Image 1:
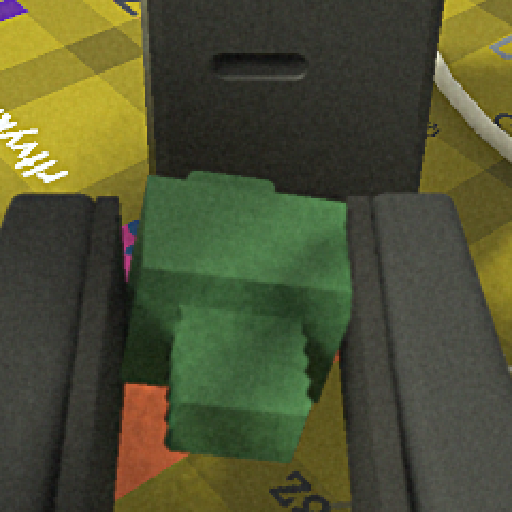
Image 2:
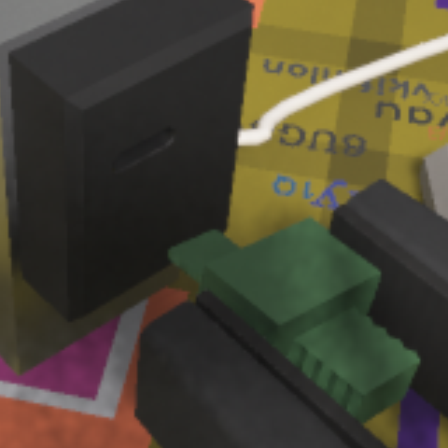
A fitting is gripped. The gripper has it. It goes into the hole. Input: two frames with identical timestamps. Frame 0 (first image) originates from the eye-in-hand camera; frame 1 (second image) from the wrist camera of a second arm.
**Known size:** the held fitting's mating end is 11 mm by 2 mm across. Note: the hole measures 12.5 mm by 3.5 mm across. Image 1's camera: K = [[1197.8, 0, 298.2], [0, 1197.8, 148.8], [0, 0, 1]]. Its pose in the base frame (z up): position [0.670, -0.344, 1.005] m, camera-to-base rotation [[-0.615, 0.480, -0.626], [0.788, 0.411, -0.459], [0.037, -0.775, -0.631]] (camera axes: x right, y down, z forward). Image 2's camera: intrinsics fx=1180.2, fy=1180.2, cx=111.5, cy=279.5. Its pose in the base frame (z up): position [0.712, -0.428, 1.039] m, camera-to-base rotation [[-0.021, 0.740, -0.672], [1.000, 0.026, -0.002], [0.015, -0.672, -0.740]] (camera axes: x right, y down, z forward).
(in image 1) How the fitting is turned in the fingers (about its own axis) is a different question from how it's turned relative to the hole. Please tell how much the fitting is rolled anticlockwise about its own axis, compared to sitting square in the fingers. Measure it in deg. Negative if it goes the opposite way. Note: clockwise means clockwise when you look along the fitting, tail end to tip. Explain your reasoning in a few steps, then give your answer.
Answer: Across its tip, its midline runs from [190, 175] to [271, 186]
Square in the fingers, that would run from [189, 181] to [272, 180]
So it's rolled about 11° clockwise
Answer: -11

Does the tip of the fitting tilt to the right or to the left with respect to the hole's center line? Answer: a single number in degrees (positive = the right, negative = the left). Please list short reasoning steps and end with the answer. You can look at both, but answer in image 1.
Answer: Tip at [231, 181]
30 mm back along its center line: [235, 366]
If it were straight, that would be at [230, 370]
The difference has a component of 5.4 px to the right
At about 9.7 px/mm, that's 5.4 / 9.7 = 0.6 mm
Its tail end leans asin(0.6 / 30) = 1° that way, so its tip points to the left
Answer: -1

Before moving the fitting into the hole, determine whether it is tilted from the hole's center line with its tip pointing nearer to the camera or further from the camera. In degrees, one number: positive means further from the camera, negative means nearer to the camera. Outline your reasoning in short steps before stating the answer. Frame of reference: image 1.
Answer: Tip at [231, 181]
30 mm back along its center line: [235, 366]
If it were straight, that would be at [230, 370]
The difference has a component of 3.8 px nearer to the camera
At about 6.38 px/mm, that's 3.8 / 6.38 = 0.6 mm
Its tail end leans asin(0.6 / 30) = 1° that way, so its tip points further from the camera
Answer: 1

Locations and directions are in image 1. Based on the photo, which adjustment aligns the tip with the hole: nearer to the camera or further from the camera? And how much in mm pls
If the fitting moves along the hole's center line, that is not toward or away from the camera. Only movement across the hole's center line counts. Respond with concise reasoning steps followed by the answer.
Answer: Image 1: tip at [231, 181], hole at [258, 66]
Image 2: tip at [192, 242], hole at [144, 149]
Let g be the gap along the axis, d the offset away from image 1's camera, and s the offset to the right in image 1
s ≈ -3.6 mm
In image 1 it looks 14.0 mm out along the axis: 0.58 g + 0.82 d + 0.02 s = 14.0
In image 2 it looks 14.7 mm out along the axis: 0.83 g + 0.45 d + 0.33 s = 14.7
Solving: g = 16.0 mm, d = 5.9 mm
Answer: 5.9 mm nearer

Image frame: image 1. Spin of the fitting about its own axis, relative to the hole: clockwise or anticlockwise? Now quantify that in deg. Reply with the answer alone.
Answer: 11° clockwise

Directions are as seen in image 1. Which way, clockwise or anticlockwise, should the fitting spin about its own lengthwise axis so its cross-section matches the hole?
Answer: anticlockwise

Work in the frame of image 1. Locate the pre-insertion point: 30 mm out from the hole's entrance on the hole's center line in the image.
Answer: [262, 223]

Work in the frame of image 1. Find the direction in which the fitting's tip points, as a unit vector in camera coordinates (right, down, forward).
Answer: [-0.06, -0.62, 0.79]

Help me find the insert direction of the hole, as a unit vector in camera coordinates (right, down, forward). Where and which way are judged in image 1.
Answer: [-0.04, -0.63, 0.77]

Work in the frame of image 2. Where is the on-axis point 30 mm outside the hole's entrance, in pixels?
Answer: [277, 258]

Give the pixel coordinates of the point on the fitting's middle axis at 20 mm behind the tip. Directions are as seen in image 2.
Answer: [285, 317]

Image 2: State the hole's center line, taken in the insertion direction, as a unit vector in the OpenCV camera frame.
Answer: [-0.63, -0.58, 0.51]

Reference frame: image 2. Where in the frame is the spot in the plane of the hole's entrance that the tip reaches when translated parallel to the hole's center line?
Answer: [126, 187]

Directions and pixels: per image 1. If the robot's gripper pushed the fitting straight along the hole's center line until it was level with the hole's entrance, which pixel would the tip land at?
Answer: [231, 103]

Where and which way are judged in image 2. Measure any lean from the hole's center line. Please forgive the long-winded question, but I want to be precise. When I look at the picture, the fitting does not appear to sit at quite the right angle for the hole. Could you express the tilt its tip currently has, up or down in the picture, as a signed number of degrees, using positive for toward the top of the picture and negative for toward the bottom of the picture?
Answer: -2°

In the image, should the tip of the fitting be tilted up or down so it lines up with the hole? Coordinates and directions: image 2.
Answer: up
